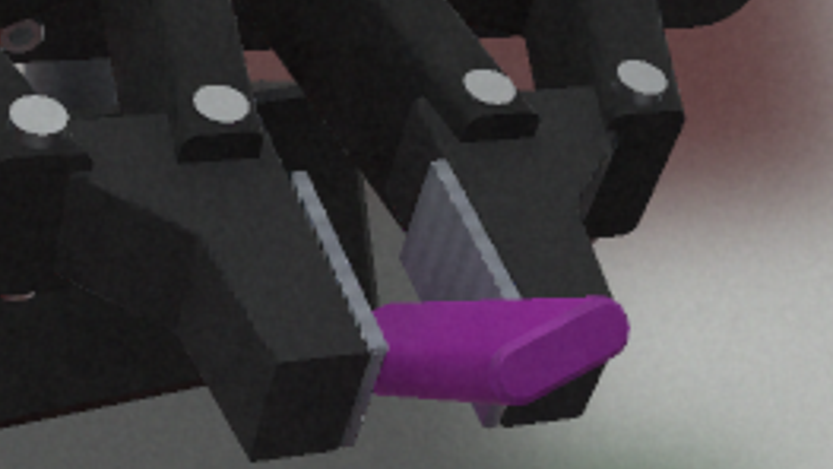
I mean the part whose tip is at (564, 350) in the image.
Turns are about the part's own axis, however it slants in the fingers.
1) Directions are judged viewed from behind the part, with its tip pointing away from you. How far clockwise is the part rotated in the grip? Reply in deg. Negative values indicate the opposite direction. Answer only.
19
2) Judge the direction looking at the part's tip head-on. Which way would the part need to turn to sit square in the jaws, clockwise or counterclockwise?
clockwise
